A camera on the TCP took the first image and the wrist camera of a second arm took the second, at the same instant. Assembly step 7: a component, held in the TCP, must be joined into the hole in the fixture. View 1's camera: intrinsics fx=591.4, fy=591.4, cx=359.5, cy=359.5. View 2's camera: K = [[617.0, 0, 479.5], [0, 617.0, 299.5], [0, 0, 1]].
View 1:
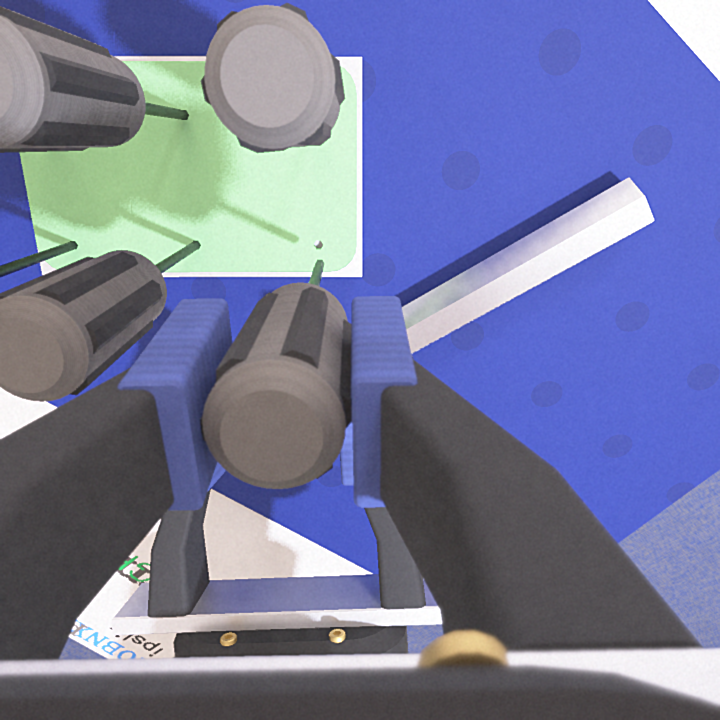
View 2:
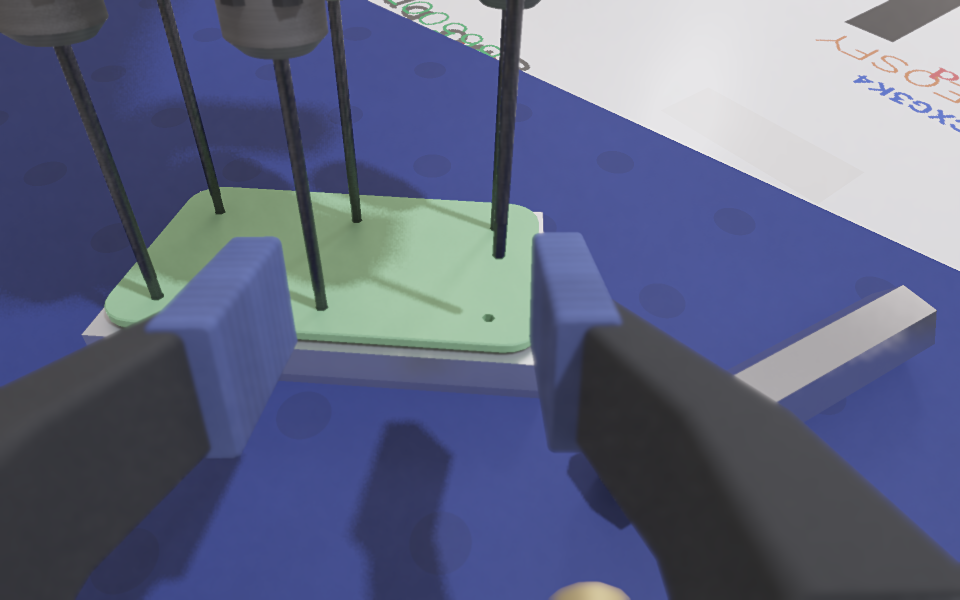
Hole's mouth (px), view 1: (318, 244)
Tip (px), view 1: (319, 263)
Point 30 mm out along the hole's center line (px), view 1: (313, 260)
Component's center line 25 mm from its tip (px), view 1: (315, 279)
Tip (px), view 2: (498, 256)
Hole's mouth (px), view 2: (488, 317)
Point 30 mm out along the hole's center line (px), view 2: (494, 220)
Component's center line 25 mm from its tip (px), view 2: (505, 160)
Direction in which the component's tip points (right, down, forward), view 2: [-0.03, 0.77, 0.63]
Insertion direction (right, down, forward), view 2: [-0.03, 0.77, 0.63]
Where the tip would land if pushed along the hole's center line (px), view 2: (494, 324)
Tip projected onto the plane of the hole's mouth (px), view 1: (323, 252)
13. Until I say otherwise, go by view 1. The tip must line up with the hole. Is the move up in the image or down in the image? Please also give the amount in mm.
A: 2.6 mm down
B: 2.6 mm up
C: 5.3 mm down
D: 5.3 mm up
B
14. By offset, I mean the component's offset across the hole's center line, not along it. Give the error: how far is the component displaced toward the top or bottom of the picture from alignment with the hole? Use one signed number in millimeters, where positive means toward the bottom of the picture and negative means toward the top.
+2.6 mm
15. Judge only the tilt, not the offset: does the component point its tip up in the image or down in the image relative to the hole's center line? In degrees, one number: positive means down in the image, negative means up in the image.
0
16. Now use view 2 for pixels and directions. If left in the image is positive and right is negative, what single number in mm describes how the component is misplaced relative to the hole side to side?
-1.6 mm
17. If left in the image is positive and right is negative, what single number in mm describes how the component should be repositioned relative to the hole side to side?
+1.6 mm
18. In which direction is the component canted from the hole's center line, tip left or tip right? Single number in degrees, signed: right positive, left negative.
0
